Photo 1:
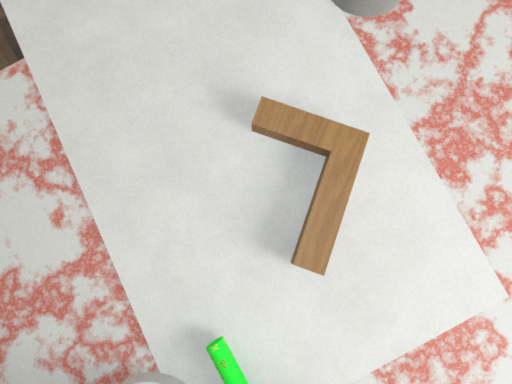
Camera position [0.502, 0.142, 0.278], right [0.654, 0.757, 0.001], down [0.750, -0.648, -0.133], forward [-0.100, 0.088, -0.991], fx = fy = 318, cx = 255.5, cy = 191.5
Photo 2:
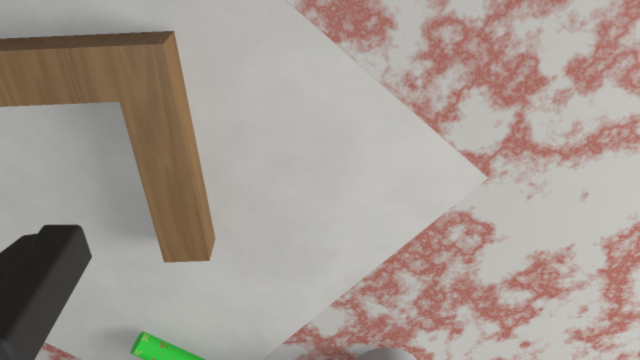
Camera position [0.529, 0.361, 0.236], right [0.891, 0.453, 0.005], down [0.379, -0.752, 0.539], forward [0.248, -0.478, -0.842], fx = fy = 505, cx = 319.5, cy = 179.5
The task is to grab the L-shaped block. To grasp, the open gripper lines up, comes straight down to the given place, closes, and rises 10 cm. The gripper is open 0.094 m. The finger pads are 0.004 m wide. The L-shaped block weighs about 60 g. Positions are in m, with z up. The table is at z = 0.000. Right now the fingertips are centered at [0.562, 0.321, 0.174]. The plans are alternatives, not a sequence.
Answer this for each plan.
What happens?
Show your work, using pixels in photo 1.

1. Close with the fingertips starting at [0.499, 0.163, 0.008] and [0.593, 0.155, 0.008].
Open fingertips: [272, 215] and [340, 309]
Their height above the table: 0.008 m
Way in: clear.
The fingers overlap it by 0.011 m from their tips.
They meet a corner or a slope.
That's too steep for friction to hold.
Answer: It slips out as the fingers close.

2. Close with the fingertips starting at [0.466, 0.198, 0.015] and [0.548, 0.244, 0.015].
Open fingertips: [278, 158] and [384, 195]
Their height above the table: 0.015 m
Way in: clear.
The fingers overlap it by 0.005 m from their tips.
Width at the pads: 0.025 m
Once gripped, the pads press on it head-on.
Weight: about 60 g
Center of mass: [316, 172], 0.016 m horizontally from the middle of where it's gripped
The pads can hold that.
Answer: It's held firmly, and lifts cleanly.

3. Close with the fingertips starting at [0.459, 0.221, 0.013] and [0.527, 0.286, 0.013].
Open fingertips: [292, 135] and [401, 146]
Their height above the table: 0.013 m
Way in: a finger hits the L-shaped block at [292, 129].
Answer: A finger hits the L-shaped block on the way in.
